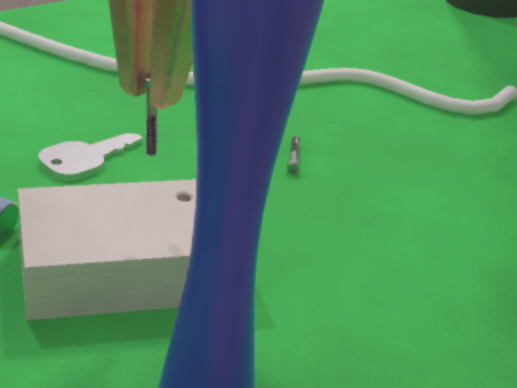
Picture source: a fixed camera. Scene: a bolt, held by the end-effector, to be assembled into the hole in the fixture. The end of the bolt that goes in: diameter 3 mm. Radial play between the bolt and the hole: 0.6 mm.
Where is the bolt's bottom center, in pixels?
[151, 153]
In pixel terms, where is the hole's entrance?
[184, 196]
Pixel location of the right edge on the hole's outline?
[191, 197]
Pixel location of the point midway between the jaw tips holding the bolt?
[149, 97]
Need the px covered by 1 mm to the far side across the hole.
1.9
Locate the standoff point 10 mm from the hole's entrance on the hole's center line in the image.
[186, 166]
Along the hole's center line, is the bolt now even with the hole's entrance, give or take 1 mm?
No
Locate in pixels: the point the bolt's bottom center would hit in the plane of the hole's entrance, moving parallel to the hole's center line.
[146, 219]
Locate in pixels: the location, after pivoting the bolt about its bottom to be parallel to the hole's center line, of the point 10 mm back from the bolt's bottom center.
[153, 119]
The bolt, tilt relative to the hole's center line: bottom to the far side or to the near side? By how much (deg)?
Near side, 2.4 degrees
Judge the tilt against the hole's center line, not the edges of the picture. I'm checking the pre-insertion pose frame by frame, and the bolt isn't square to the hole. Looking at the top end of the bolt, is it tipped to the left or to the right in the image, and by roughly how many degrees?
To the left, about 2.9°
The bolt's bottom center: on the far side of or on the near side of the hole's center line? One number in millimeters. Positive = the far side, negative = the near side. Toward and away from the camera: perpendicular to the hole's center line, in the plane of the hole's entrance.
-13.2
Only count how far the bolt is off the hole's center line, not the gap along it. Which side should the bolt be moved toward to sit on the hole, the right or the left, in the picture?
right
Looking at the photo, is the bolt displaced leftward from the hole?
Yes
